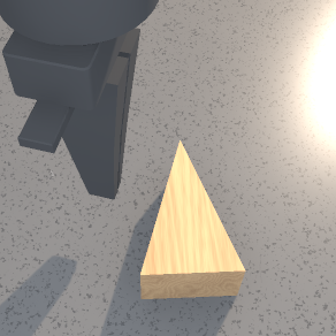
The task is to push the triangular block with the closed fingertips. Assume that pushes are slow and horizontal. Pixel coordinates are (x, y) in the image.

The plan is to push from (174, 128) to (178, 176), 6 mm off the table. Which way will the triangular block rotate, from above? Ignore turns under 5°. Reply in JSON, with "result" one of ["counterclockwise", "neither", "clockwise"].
{"result": "neither"}
